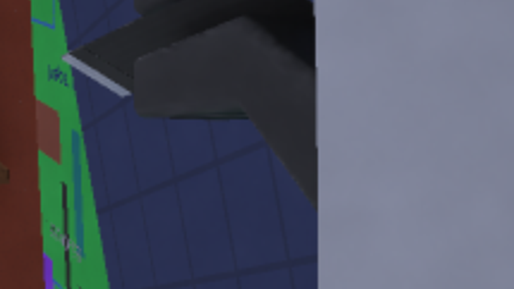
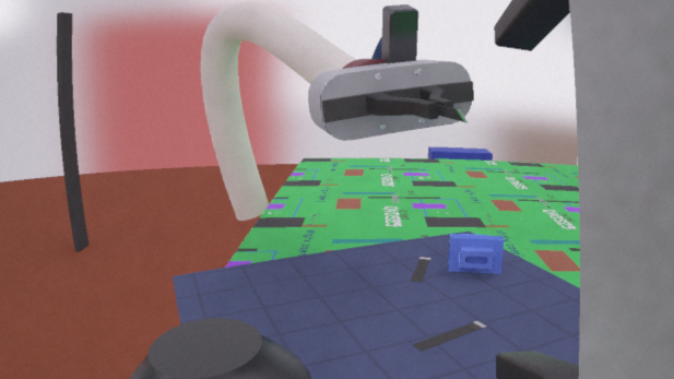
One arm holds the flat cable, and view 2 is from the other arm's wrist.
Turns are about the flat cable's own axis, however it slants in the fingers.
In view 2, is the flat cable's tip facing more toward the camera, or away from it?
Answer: Toward

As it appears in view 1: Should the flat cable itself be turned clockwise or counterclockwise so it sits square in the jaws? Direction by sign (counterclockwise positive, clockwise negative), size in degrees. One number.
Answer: 29

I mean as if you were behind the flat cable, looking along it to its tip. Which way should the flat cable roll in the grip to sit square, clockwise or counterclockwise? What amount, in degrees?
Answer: Counterclockwise, 29°

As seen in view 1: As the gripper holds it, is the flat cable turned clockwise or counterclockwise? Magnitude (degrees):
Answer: Clockwise, 29°

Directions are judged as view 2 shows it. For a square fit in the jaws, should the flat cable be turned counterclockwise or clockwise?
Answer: Clockwise
